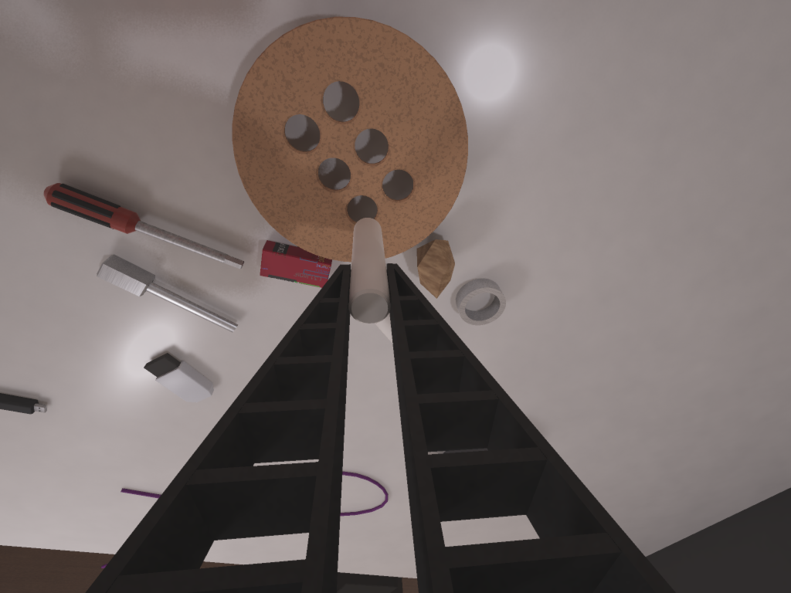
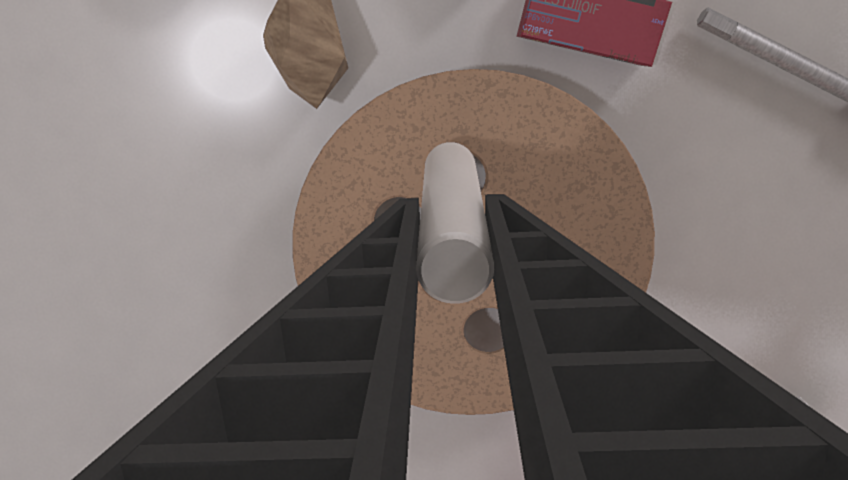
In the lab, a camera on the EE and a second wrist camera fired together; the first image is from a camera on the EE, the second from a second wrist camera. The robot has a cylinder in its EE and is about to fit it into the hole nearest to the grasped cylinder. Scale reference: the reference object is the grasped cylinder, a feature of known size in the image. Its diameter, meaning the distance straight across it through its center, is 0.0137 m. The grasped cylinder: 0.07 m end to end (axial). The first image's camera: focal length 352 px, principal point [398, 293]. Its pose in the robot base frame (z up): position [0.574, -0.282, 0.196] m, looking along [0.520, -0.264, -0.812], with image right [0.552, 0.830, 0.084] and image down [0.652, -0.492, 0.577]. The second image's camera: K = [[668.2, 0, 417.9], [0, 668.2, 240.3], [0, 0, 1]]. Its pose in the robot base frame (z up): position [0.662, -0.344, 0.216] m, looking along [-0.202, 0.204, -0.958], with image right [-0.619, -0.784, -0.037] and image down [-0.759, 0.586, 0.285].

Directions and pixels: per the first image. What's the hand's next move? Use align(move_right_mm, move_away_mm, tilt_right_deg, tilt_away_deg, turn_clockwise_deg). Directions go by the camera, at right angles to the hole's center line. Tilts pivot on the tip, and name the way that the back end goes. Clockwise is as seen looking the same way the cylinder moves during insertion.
align(-2.5, -5.6, 0, 5, 0)
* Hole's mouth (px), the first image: [362, 210]
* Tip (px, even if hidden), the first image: [367, 230]
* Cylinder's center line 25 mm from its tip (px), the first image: [368, 251]
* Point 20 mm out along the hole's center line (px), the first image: [362, 227]
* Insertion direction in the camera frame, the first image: [-0.08, -0.58, 0.81]
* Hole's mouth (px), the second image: [458, 178]
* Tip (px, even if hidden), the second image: [450, 166]
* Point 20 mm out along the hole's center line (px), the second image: [460, 193]
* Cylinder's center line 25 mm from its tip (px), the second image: [451, 193]
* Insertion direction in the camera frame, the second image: [0.04, -0.29, 0.96]
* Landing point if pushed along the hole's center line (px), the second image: [449, 159]
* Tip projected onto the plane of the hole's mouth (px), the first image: [367, 221]

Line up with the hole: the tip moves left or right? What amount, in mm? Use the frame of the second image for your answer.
Right, 2.7 mm

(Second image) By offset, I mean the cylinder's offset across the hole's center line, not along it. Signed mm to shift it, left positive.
-2.7 mm

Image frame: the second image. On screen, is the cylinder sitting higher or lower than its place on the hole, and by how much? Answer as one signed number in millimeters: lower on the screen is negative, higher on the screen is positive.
+5.5 mm

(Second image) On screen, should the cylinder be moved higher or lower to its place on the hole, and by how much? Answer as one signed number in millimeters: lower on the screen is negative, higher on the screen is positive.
-5.5 mm
